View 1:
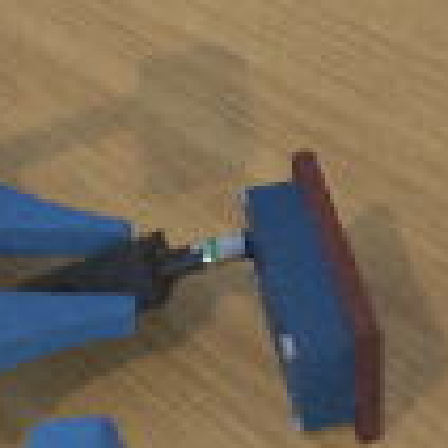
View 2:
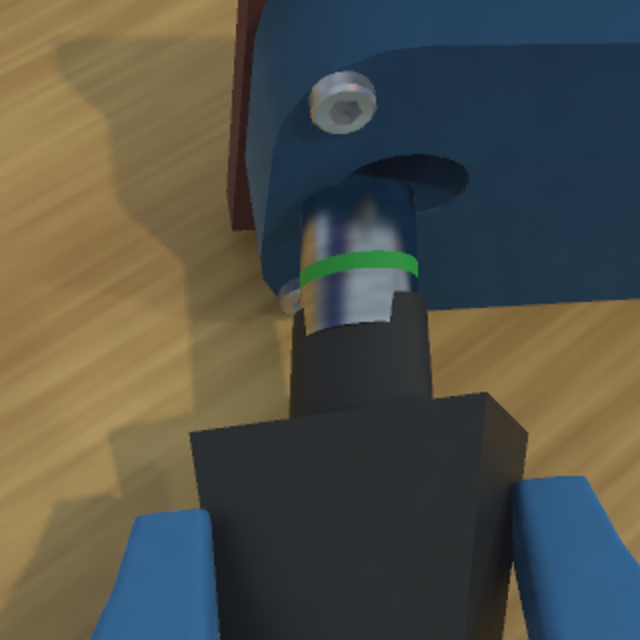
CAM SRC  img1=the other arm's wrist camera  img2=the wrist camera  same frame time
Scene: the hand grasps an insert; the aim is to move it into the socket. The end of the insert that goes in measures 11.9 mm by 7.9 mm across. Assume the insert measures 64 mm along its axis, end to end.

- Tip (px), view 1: (248, 243)
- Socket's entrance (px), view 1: (257, 256)
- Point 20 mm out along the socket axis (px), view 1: (181, 272)
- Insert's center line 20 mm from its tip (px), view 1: (175, 263)
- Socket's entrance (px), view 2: (404, 187)
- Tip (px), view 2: (356, 200)
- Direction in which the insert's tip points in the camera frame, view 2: [-0.01, -0.99, 0.16]
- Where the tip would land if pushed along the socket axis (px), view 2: (354, 189)
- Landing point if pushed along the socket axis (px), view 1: (253, 242)
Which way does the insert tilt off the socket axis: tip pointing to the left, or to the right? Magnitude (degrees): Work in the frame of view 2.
10° right
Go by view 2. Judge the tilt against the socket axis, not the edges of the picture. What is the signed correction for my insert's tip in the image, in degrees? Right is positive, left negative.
-10°
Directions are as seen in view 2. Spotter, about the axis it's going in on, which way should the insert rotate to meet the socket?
Clockwise
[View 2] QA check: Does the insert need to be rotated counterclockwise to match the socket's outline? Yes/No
No
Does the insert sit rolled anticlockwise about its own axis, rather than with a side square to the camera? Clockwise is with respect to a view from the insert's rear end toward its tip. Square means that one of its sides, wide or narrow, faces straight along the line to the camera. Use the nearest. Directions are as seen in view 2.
Yes
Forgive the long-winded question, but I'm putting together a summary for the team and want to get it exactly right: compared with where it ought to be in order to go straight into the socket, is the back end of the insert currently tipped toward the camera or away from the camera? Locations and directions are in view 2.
Away
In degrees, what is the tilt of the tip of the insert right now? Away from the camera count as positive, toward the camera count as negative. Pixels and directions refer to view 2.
-9°
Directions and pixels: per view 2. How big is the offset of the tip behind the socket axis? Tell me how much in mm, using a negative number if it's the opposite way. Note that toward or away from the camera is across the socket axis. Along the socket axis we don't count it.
-1.7
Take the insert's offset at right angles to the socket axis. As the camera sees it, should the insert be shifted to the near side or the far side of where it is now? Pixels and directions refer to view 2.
the far side
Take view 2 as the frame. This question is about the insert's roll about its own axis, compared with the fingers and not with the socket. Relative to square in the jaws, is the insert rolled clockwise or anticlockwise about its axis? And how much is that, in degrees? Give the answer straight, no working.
23° anticlockwise
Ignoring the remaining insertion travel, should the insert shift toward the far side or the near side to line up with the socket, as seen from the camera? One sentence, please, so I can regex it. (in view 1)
It should shift toward the near side.
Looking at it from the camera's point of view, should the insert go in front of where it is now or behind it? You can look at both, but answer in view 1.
front
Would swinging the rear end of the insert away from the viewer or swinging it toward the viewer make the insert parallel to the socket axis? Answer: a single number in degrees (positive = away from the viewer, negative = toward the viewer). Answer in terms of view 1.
-13
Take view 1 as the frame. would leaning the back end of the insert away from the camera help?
no
